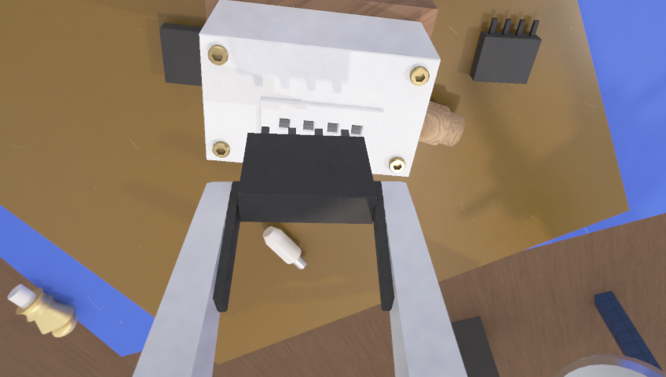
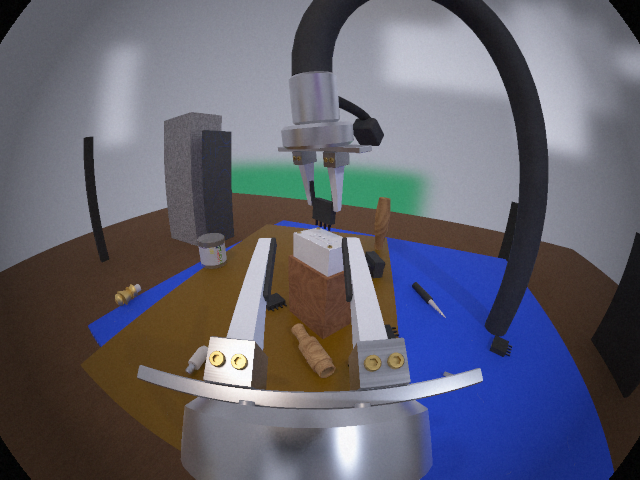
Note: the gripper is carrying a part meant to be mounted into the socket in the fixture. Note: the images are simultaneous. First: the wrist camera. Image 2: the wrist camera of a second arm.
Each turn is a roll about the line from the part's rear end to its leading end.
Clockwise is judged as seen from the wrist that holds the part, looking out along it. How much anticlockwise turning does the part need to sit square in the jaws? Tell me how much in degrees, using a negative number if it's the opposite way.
+4
